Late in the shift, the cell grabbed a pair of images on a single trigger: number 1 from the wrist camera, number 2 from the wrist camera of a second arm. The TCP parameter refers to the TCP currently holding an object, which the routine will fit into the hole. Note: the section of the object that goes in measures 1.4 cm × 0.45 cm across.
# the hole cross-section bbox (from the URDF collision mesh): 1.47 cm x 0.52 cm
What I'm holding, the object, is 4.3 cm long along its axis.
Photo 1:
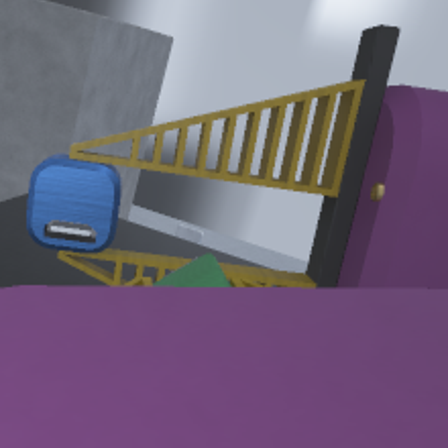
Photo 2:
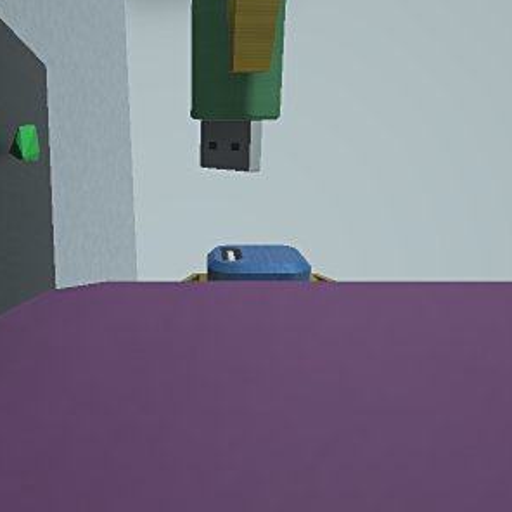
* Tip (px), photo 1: (185, 274)

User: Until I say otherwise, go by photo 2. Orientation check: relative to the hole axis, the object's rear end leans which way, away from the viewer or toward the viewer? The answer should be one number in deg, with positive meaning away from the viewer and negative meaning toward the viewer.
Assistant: 0.7

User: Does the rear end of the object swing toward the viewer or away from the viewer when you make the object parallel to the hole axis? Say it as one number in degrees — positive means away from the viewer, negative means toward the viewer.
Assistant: -0.7
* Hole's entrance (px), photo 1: (70, 231)
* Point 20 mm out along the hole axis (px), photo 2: (232, 173)
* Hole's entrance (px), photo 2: (231, 253)
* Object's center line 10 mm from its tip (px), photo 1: (188, 284)
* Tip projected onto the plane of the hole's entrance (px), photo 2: (230, 288)
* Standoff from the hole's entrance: 23 mm
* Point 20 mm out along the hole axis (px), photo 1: (63, 246)
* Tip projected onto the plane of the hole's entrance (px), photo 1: (178, 252)

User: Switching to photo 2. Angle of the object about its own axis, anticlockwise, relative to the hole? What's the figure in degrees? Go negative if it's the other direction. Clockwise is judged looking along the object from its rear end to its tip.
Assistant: 38.9
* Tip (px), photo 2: (232, 169)

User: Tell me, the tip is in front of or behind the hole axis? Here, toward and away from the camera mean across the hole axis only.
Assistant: In front

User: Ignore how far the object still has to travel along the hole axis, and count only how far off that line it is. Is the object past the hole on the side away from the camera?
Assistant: No
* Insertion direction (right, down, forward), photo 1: [0.01, -0.31, 0.95]

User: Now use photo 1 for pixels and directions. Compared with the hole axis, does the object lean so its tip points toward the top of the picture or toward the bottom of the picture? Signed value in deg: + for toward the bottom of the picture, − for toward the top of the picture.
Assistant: 0.9

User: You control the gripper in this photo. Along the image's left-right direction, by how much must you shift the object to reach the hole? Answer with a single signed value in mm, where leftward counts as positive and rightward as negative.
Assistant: +30 mm

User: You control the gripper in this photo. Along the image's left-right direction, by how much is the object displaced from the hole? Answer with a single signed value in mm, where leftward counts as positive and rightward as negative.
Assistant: -30 mm

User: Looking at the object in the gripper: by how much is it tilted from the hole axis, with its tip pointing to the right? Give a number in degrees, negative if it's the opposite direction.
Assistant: 0.5
